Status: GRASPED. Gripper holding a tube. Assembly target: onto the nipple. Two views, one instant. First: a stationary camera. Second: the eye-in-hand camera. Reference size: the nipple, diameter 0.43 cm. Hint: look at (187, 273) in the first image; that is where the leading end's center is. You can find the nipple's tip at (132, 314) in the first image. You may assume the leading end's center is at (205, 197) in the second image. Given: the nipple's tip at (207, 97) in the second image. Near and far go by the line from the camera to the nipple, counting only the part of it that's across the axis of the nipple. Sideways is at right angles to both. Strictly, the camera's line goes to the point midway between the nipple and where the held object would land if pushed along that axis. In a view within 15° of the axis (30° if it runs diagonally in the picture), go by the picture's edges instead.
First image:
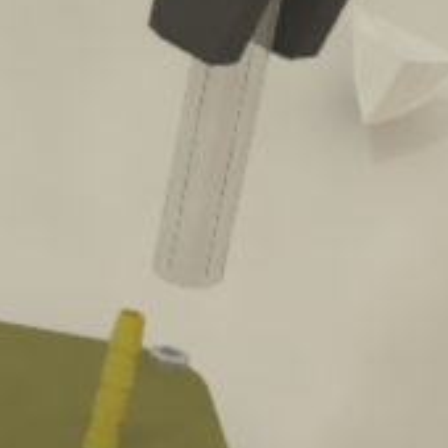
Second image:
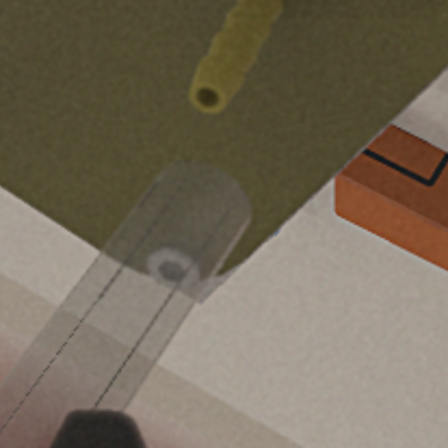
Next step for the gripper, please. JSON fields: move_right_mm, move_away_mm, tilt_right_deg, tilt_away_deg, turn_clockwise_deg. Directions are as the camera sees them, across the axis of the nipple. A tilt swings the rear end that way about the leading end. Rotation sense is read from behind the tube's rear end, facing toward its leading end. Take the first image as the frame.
{"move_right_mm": -5.4, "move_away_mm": 2.6, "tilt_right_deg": 3, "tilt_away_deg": 8, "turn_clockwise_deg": 0}
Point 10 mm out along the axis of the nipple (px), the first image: (150, 241)
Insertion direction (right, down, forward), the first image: [-0.16, 0.92, 0.35]
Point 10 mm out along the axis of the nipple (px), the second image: (174, 156)
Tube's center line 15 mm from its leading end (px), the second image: (130, 304)
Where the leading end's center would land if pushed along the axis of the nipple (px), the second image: (229, 150)
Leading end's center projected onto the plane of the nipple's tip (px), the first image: (172, 330)
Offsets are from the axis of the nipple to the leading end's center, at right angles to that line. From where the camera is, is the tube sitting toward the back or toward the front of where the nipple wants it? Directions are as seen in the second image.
back
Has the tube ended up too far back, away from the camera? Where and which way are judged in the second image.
Yes
